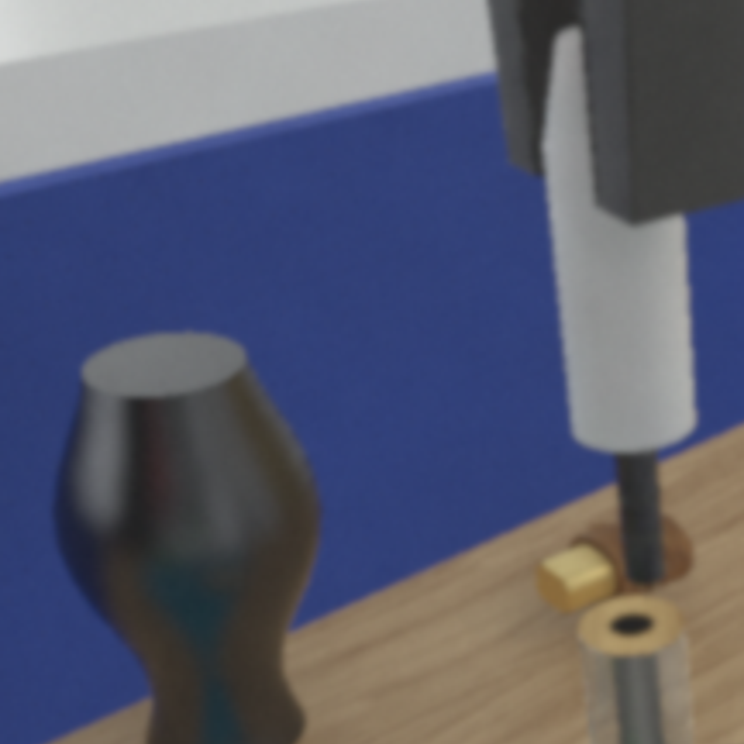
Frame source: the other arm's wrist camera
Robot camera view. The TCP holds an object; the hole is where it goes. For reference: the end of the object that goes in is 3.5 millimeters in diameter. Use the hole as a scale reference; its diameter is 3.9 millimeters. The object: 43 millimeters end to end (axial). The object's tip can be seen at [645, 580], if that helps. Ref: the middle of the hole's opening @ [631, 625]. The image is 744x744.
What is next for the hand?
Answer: Shift the object 1.4 mm to the left and 1.2 mm toward the viewer. Then guide it straight in.
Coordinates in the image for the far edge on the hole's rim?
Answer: [630, 612]
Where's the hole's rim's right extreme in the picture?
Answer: [655, 623]
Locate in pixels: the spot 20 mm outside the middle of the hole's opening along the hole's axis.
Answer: [612, 403]
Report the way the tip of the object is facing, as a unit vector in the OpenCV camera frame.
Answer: [0.10, 0.84, 0.53]
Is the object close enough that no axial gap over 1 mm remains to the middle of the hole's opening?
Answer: No
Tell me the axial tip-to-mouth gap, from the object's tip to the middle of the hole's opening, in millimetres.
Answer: 3.5
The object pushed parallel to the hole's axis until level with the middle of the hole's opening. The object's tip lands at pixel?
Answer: [648, 616]
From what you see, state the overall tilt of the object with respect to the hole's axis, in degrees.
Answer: 0
